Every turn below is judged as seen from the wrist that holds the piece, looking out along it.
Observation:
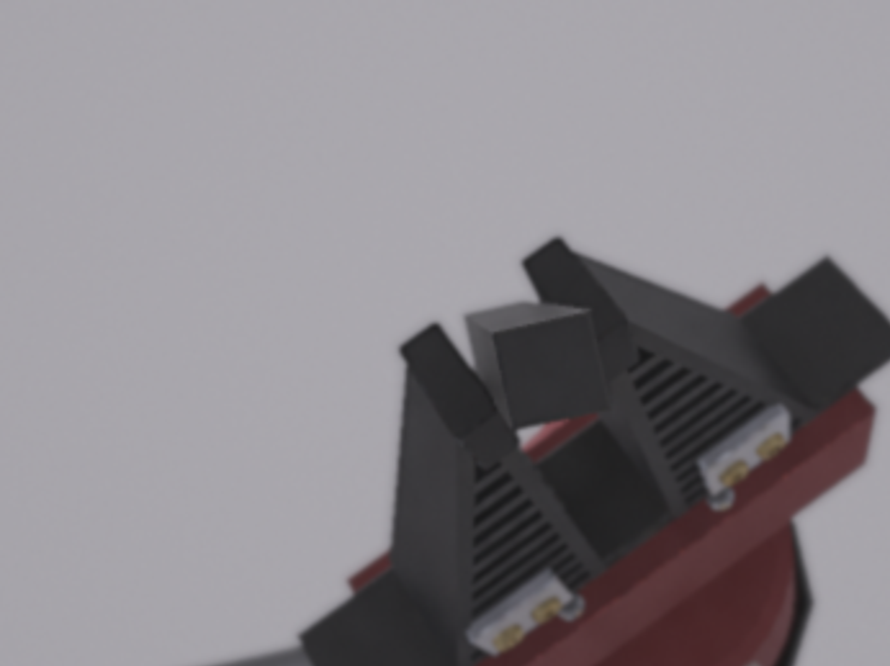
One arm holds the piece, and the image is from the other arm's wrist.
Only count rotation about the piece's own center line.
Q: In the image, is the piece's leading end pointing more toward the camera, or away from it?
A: Toward

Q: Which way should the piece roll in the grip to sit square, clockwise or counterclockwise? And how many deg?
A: Clockwise, 23 degrees

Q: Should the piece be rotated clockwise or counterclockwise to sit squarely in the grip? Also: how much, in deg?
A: Clockwise, 23 degrees
